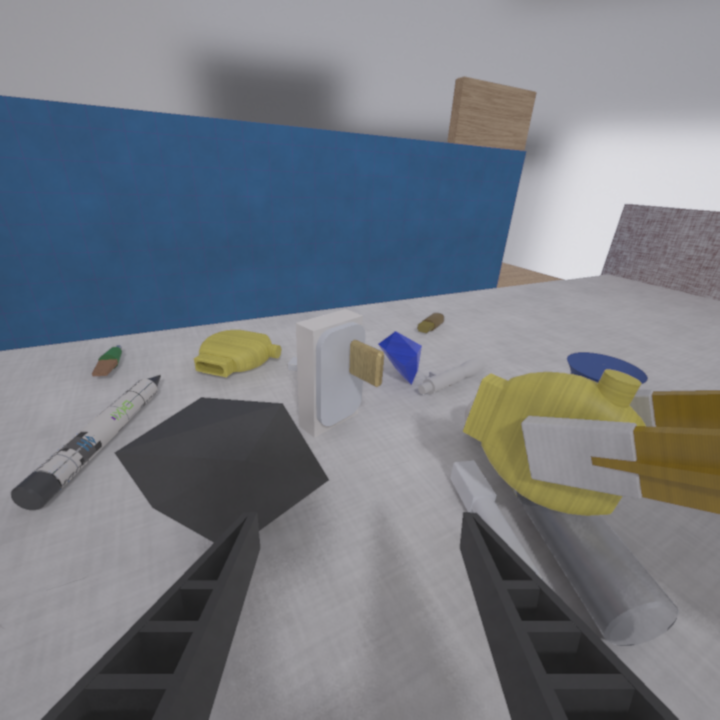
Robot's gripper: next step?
Swing the gripped component's tail end 7.0° closer to the camera, pivoting on its leading end. Turn it 8.0° counterclockwise, as seen from its tail end. Shift the gripped component 6 mm down in the image and 4 mm farther from the camera. Then slide it straight on.

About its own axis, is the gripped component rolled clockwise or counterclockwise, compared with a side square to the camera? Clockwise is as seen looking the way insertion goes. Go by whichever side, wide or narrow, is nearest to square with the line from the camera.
Counterclockwise

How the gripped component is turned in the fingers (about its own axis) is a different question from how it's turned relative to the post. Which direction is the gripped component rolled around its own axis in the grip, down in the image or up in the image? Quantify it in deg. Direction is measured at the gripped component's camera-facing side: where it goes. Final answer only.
8.2° up
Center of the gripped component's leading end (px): [476, 402]
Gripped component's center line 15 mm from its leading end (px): [507, 417]
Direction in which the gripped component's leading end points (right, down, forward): [-0.77, -0.39, 0.51]
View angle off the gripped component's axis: 78.0°
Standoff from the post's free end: 58 mm
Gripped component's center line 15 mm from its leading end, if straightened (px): [507, 416]
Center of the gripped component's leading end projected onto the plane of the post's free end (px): [382, 359]
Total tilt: 7.1°
